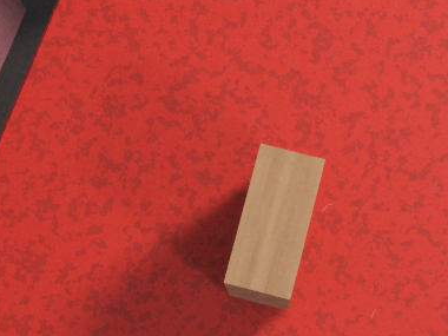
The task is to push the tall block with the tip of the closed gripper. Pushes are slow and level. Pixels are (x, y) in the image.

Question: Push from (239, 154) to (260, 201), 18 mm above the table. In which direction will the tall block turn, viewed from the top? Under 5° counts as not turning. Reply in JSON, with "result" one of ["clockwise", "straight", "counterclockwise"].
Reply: {"result": "clockwise"}
